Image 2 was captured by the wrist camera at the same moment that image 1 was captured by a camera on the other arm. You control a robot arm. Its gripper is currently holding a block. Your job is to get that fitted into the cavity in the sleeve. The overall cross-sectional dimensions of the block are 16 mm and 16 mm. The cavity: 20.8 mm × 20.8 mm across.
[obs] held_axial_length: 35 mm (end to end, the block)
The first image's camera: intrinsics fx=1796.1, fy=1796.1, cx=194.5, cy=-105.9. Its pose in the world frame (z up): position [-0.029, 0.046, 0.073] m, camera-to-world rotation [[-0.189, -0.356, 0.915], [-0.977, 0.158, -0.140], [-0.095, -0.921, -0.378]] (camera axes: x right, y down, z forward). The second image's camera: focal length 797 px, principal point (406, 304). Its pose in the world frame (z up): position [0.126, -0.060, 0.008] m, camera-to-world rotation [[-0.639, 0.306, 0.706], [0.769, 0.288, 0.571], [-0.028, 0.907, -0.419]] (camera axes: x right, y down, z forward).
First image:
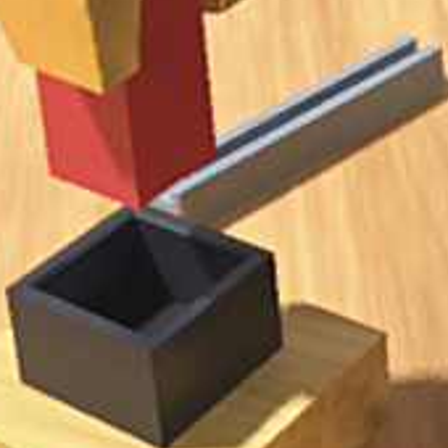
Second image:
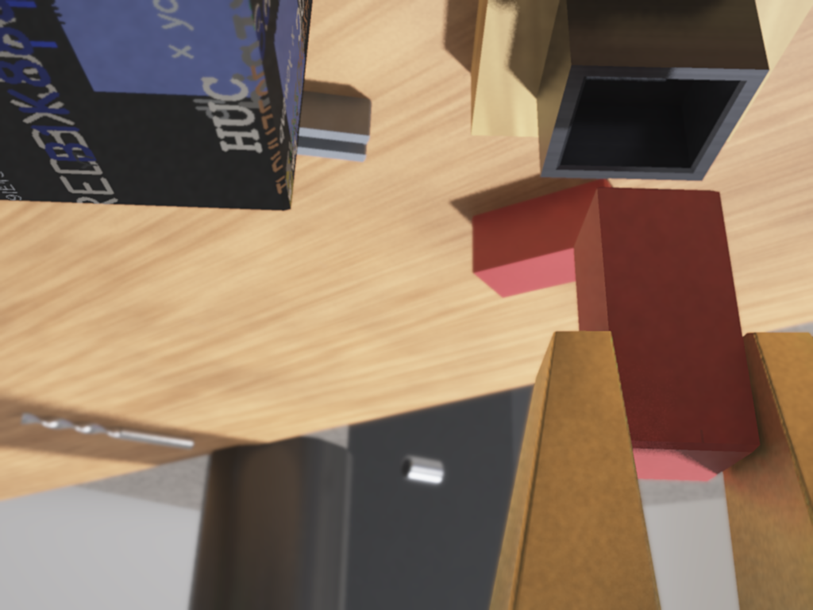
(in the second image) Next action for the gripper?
It's lined up and straight, so guide it straight in.
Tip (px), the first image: (134, 169)
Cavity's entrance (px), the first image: (140, 270)
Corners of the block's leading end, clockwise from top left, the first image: (57, 179), (129, 131), (210, 159), (139, 210)
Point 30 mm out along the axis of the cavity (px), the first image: (115, 75)
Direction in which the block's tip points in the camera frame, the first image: [0.09, 0.92, 0.38]
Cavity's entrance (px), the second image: (643, 129)
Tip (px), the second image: (641, 217)
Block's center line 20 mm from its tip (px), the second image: (655, 350)
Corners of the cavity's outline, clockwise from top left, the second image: (587, 79), (741, 83), (690, 171), (559, 167)
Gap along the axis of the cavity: 15 mm
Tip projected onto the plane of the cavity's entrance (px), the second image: (631, 130)
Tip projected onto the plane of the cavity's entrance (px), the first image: (145, 263)
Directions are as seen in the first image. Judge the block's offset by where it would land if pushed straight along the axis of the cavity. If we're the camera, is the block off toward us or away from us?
away from us
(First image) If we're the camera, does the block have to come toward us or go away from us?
toward us
